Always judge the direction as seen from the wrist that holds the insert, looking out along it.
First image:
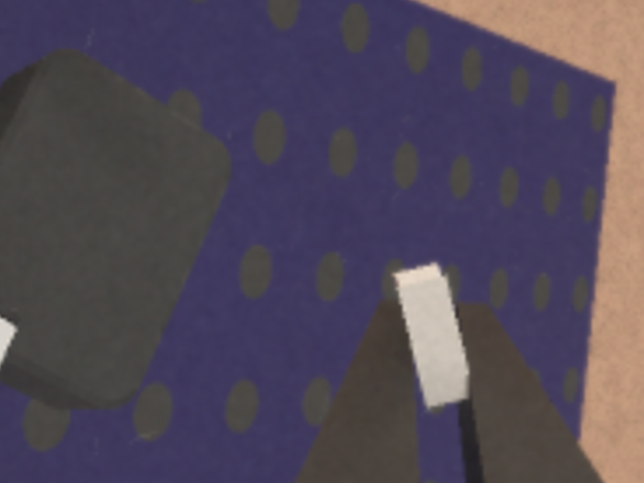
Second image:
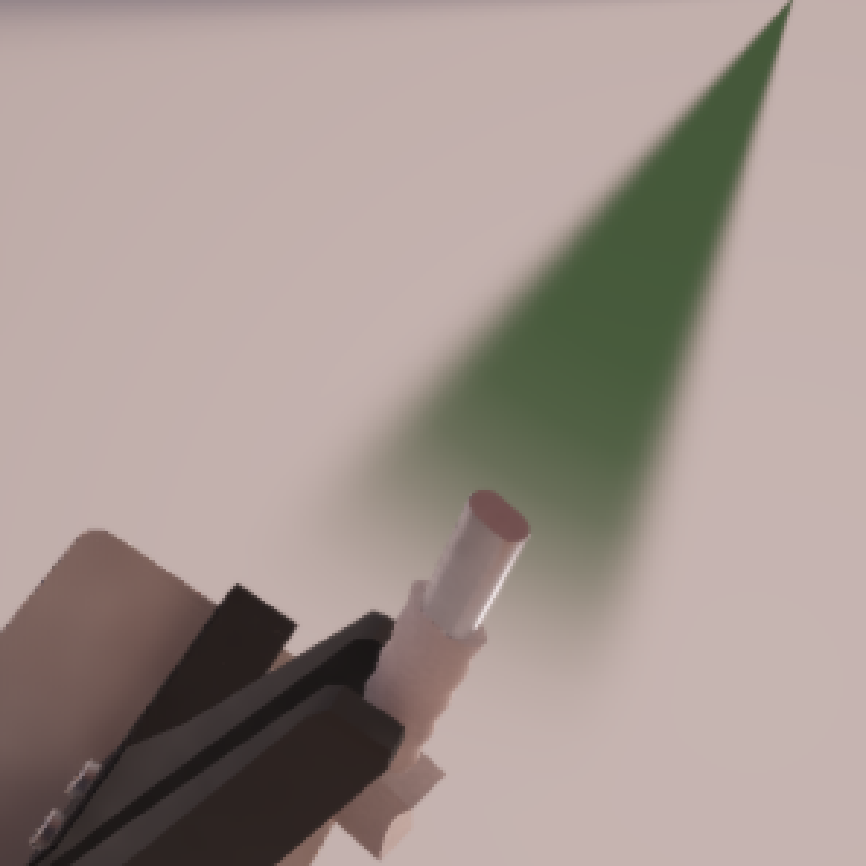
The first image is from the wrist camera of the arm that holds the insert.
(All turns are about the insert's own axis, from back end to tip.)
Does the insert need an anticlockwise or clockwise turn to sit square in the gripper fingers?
clockwise

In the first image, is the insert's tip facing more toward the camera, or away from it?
away
